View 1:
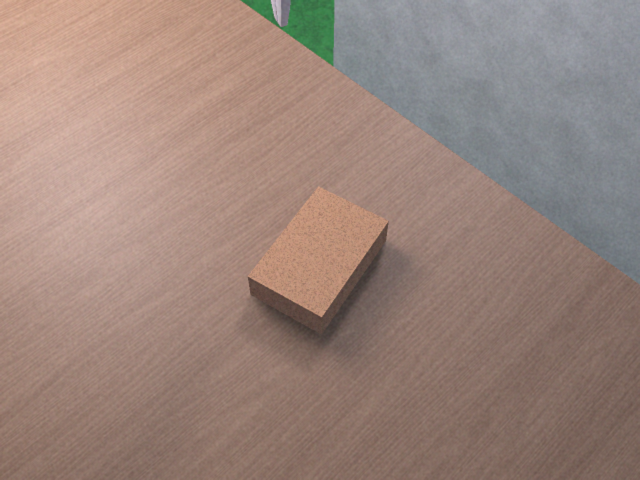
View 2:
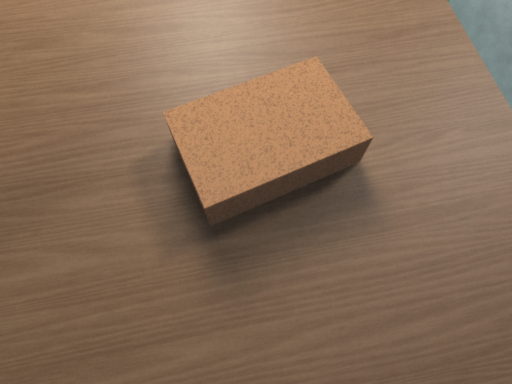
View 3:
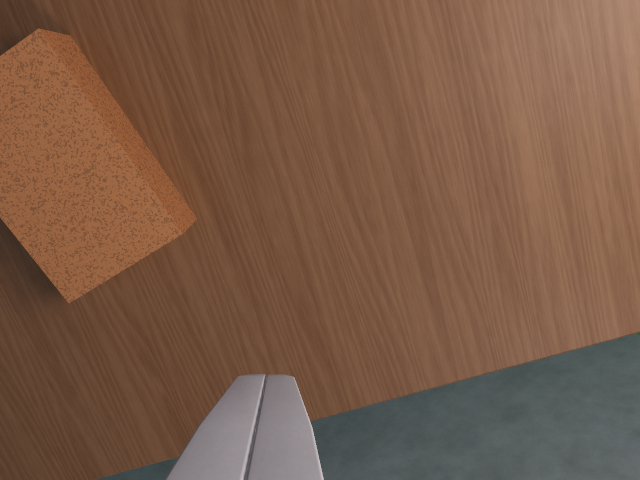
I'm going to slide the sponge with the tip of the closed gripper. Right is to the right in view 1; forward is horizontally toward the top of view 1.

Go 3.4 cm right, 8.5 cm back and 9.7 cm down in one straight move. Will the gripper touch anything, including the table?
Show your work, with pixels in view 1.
Path of the gripper's tip: [281, 23] to [332, 214]
Height above the table: 14.7 cm to 5.1 cm
Nothing is in the way.
Answer: No.
